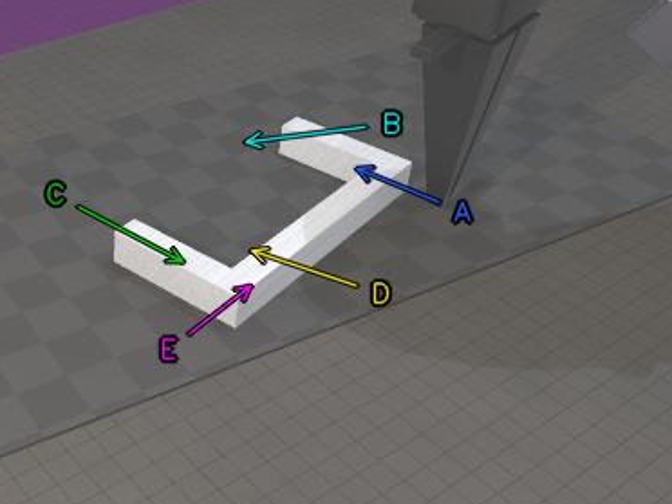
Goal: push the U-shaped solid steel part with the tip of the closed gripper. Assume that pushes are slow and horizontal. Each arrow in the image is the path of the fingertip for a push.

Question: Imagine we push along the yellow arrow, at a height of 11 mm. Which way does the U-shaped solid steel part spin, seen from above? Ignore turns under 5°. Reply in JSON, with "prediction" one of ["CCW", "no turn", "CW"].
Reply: {"prediction": "CW"}
